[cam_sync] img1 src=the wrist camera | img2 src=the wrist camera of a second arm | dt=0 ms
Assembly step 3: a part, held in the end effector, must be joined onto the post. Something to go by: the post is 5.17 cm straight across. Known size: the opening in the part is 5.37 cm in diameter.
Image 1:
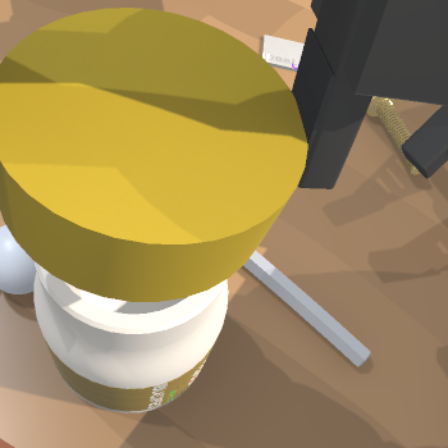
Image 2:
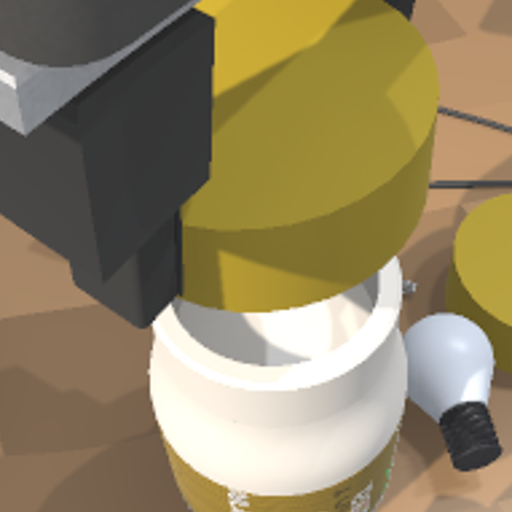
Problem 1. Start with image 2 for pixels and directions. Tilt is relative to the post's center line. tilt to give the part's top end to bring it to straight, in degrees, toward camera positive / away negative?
-6°
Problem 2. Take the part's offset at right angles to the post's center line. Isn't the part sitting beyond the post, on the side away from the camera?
Yes
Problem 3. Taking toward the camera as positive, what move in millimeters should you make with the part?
0.8 mm
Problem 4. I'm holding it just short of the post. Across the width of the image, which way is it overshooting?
To the left.
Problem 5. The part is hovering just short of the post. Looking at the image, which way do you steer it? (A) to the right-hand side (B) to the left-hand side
A
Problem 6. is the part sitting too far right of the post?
no
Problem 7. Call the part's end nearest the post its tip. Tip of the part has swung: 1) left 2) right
2
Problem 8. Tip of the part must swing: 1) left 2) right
1
